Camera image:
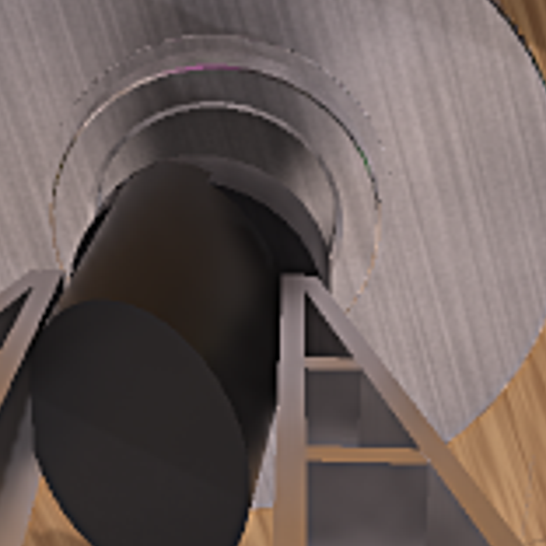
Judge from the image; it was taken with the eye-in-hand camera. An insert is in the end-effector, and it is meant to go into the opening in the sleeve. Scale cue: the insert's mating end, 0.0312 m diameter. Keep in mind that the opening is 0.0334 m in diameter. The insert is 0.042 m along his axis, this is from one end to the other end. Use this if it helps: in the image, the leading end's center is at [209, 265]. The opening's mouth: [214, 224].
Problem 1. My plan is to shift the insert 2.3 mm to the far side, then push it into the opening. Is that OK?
Not yet. Tilt the insert's back end 6.3° right and 3.7° to the near side, pivoting on its leading end. Then make that move, and push it straight in.
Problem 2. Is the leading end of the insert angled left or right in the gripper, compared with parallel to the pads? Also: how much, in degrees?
6.7° right
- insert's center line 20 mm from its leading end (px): [179, 341]
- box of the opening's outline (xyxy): [94, 110, 335, 333]
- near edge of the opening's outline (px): [231, 110]
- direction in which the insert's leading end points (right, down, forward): [0.15, -0.37, 0.92]
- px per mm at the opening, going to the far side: 6.7
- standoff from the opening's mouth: 19.3 mm
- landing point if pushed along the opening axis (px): [217, 209]
